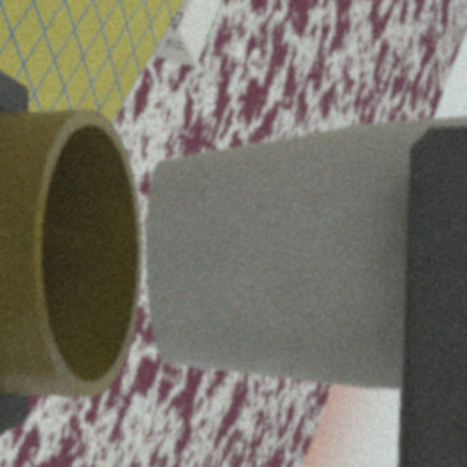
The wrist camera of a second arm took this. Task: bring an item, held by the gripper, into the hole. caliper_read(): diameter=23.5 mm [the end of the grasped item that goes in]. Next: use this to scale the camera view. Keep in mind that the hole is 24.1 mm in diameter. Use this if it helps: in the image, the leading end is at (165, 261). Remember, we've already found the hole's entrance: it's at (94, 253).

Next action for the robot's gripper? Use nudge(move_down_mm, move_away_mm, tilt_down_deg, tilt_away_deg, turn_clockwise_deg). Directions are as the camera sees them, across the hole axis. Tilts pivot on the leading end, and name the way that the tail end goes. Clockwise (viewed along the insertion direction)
nudge(-0.8, -0.3, 2, -8, 0)
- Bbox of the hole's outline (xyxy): [41, 124, 137, 382]
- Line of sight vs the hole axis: 68 degrees
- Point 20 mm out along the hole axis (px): (304, 253)
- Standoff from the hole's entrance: 6.9 mm
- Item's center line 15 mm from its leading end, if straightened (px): (326, 261)
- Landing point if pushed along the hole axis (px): (95, 261)
